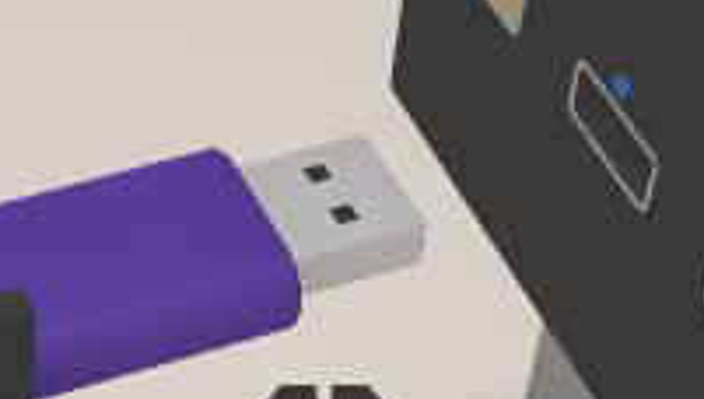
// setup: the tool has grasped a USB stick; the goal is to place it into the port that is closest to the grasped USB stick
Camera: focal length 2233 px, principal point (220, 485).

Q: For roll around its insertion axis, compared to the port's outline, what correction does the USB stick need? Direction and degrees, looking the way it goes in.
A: Clockwise 5°
